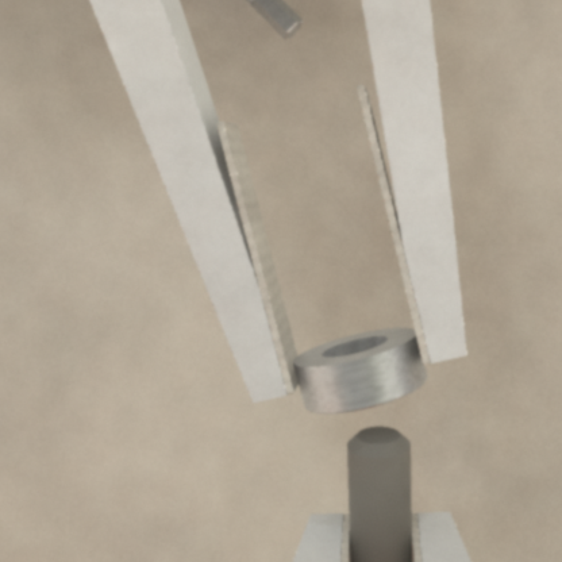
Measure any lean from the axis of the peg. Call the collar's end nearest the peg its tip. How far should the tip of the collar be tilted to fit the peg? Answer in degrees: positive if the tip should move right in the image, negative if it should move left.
-12°

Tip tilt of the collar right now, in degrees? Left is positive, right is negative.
-12°

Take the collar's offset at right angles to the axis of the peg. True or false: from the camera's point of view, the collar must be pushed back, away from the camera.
False

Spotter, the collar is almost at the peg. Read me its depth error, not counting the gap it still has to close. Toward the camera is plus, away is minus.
-4 mm

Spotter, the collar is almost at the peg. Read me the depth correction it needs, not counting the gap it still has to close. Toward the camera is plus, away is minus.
+4 mm

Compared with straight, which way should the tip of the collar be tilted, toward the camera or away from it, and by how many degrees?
Away from the camera, 6°

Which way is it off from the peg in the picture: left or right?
Left
